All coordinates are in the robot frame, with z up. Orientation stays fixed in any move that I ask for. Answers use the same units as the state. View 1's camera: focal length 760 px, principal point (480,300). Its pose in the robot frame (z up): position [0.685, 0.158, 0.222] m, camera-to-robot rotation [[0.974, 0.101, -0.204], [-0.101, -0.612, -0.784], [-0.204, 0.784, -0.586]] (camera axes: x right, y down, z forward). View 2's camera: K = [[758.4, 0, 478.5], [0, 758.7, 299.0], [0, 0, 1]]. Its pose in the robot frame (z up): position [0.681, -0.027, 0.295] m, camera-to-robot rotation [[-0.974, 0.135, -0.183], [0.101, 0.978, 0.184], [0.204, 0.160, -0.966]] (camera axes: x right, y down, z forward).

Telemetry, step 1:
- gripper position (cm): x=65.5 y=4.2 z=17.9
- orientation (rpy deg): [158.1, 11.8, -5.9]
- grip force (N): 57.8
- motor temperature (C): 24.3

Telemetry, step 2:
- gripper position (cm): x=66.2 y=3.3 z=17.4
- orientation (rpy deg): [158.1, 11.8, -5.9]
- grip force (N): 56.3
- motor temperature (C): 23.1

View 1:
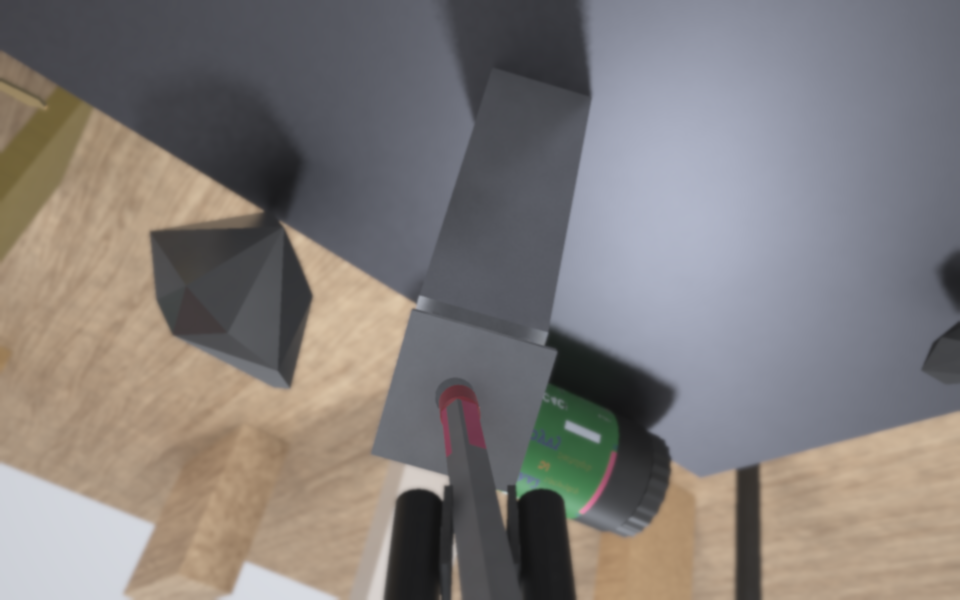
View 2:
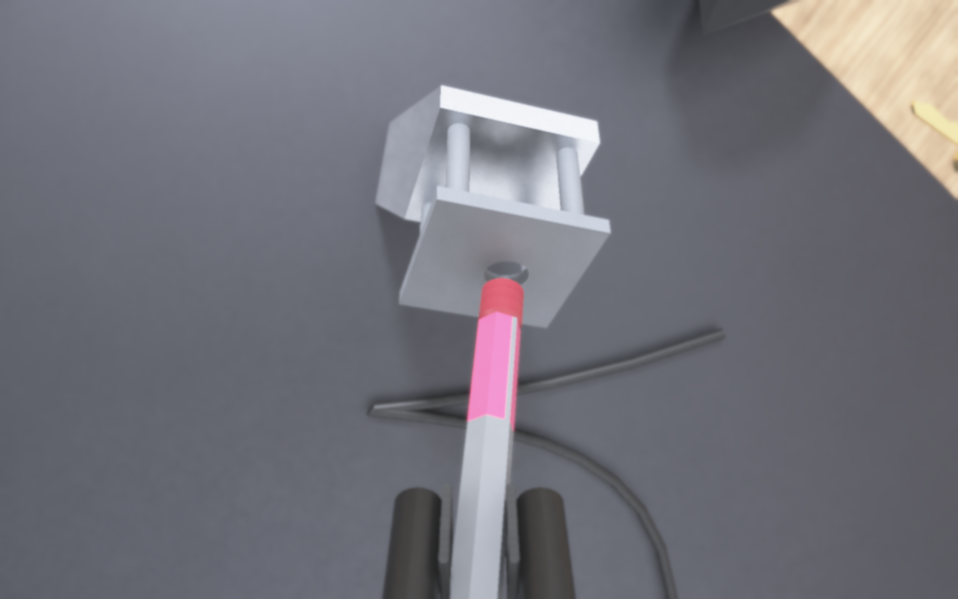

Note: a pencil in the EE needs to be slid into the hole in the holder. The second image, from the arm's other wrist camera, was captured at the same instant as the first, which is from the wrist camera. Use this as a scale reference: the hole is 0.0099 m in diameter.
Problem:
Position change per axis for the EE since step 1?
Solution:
x=0.7 y=-0.9 z=-0.5
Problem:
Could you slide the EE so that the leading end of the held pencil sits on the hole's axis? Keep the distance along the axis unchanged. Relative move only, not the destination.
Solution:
x=-0.1 y=0.0 z=0.0
